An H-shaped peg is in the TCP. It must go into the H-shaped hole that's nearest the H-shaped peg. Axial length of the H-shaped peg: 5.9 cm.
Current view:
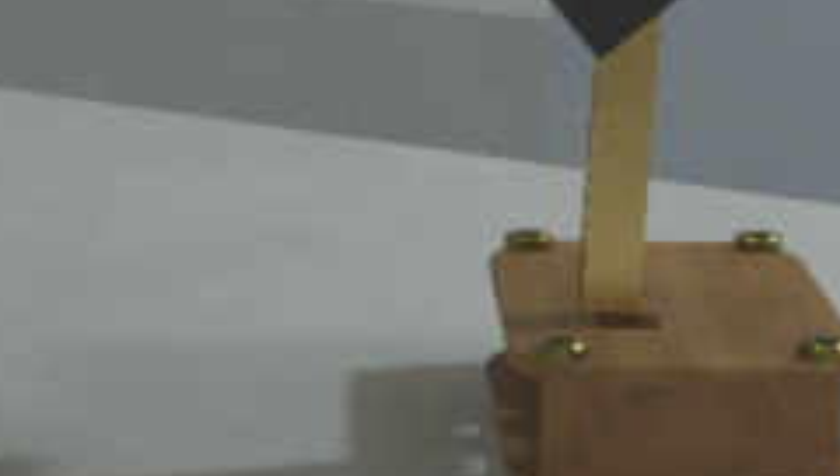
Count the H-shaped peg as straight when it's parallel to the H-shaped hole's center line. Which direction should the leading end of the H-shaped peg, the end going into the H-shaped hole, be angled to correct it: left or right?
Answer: right
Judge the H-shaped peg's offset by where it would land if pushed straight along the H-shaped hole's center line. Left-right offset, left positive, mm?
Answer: 3 mm
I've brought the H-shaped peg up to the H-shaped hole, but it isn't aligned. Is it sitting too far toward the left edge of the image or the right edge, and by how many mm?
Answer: The left edge, 3 mm
